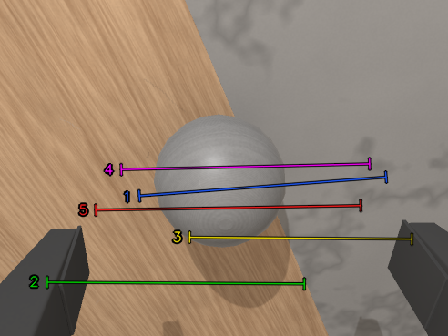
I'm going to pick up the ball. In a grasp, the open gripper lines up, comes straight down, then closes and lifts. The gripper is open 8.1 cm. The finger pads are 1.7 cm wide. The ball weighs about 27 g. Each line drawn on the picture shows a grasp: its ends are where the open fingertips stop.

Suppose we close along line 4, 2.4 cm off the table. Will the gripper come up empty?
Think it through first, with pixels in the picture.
Open fingertips: (121, 169) and (369, 163)
Way in: clear.
The fingers overlap it by 1.9 cm from their tips.
Width at the pads: 4.3 cm
Once gripped, the pads press on it about 10° from head-on.
Weight: about 27 g
Center of mass: (219, 179), 0.7 cm horizontally from the middle of where it's gripped
The pads can hold that.
Answer: No
